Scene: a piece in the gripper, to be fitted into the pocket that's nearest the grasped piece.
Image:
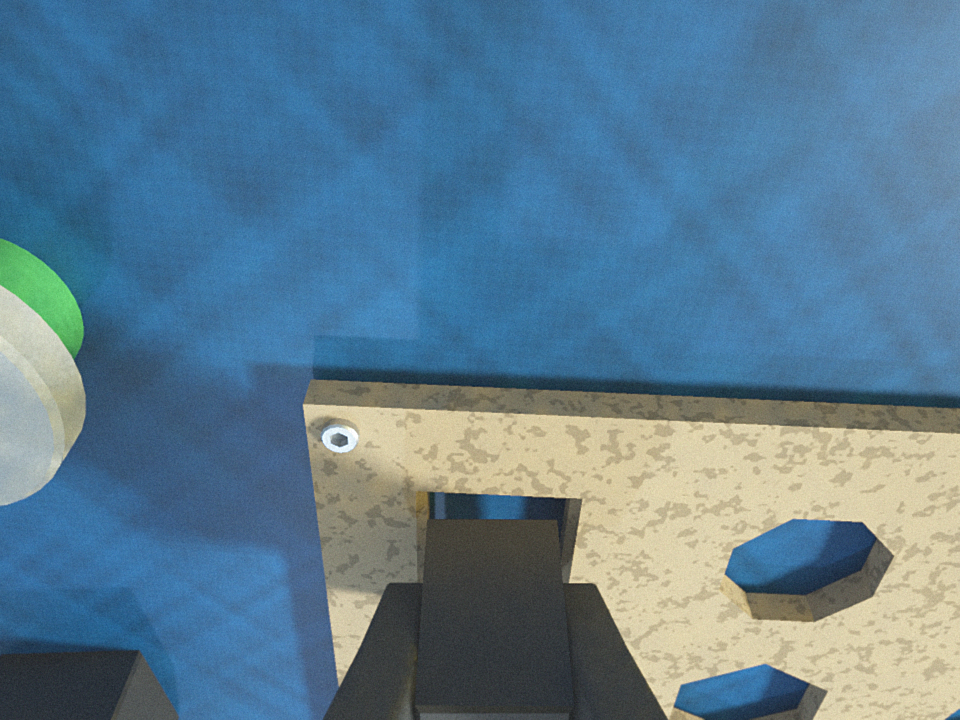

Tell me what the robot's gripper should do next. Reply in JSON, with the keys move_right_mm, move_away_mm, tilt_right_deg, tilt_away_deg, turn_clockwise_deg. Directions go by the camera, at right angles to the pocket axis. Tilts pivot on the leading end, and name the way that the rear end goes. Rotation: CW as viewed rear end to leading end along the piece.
{"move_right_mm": 0.6, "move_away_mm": 0.5, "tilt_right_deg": -2, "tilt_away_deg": -2, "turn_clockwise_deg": 2}
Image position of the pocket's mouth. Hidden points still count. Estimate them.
(494, 559)
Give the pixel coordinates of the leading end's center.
(491, 566)
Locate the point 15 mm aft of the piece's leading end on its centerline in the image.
(491, 642)
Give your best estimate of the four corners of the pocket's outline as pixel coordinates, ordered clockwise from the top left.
(426, 498), (571, 505), (554, 613), (427, 607)
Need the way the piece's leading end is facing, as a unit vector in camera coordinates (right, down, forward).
[0.00, -0.64, 0.77]
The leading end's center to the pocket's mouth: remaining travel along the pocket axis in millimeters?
1.9 mm
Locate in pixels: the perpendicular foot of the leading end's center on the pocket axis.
(494, 568)
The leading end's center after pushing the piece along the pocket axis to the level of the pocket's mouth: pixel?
(491, 557)
